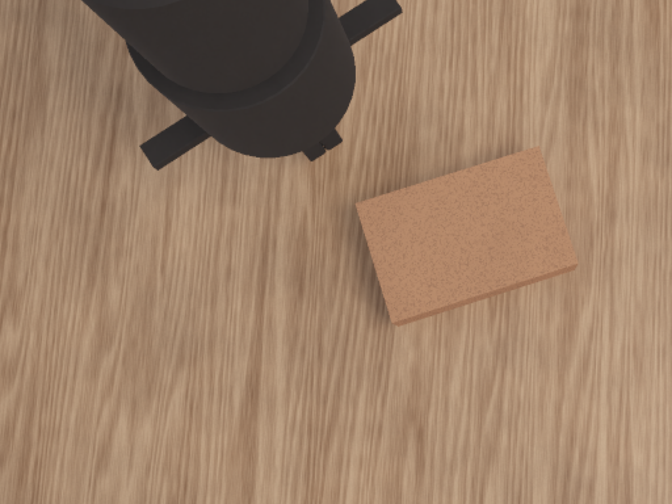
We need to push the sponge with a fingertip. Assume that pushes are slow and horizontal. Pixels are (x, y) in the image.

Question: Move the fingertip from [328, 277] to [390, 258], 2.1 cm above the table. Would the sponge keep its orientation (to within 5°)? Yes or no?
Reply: Yes
